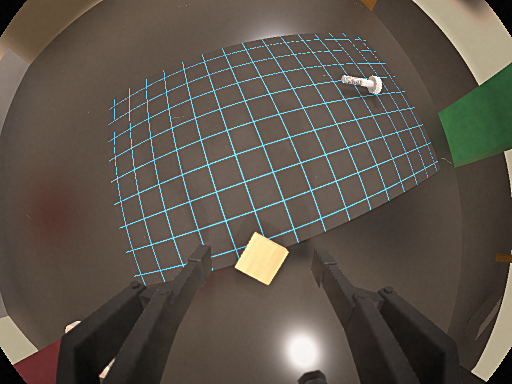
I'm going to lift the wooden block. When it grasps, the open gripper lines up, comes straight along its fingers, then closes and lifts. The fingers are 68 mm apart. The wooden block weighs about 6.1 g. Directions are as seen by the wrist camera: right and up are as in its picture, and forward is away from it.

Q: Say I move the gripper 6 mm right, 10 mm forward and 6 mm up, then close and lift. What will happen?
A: It's held firmly, and lifts cleanly.

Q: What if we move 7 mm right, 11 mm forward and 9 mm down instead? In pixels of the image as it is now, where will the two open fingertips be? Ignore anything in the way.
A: (224, 264) and (316, 265)
